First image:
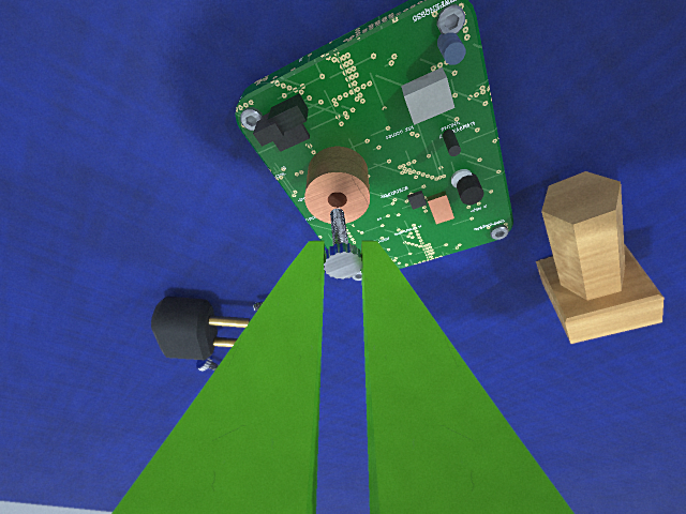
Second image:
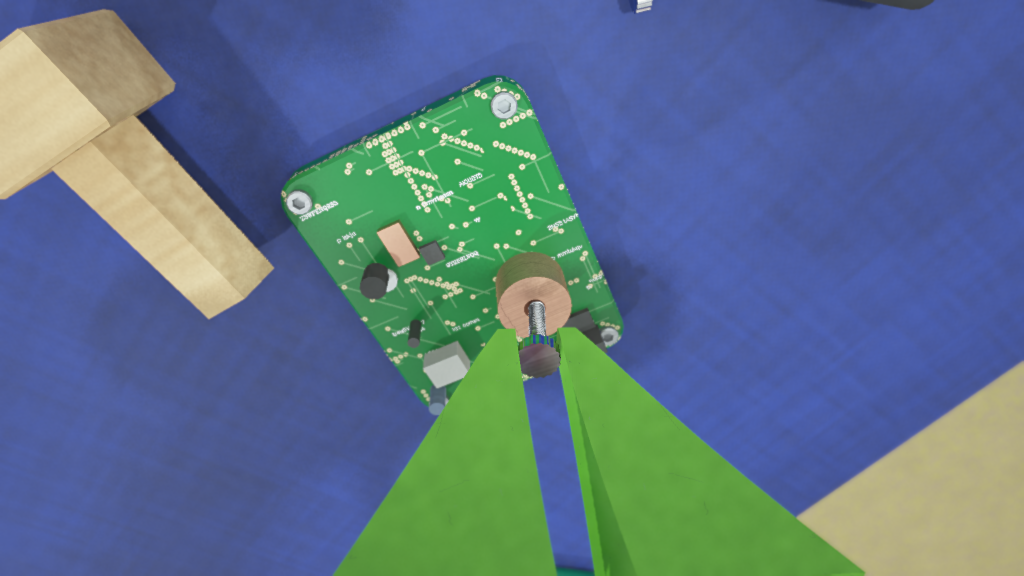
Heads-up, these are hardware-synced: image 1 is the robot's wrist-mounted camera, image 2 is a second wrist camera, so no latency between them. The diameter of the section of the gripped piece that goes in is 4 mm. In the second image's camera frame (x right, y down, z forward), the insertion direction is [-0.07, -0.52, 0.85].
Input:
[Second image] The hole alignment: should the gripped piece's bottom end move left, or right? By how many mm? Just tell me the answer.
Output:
1 mm left

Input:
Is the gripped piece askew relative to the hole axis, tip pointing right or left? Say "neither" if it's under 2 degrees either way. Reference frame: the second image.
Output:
right

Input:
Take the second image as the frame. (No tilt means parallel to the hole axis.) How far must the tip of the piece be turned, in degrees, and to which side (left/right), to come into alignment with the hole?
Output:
5.3 degrees, left

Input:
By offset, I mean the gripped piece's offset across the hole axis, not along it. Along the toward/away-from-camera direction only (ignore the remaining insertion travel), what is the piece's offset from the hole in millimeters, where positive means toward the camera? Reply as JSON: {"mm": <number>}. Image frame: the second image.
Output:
{"mm": 2}

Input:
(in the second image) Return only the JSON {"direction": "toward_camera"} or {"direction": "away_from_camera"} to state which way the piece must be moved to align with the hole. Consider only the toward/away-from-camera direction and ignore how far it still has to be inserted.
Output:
{"direction": "away_from_camera"}
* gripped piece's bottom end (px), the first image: [337, 213]
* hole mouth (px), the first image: [337, 199]
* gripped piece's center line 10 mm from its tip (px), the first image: [340, 237]
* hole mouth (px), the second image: [534, 308]
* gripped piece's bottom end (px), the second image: [536, 308]
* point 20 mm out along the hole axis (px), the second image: [544, 359]
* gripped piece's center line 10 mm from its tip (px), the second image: [537, 333]
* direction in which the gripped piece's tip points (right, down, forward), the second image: [0.02, -0.53, 0.85]
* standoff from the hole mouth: 3 mm
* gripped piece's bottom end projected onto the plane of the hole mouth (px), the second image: [535, 301]
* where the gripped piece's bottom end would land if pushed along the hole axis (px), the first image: [337, 206]

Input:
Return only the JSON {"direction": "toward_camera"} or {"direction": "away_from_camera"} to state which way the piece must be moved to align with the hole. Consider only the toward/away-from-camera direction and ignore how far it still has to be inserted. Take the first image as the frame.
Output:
{"direction": "toward_camera"}

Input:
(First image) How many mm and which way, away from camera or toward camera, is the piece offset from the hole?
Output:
2 mm away from the camera.

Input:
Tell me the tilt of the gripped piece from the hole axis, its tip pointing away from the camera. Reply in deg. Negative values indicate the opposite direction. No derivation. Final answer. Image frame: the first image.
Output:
1.2
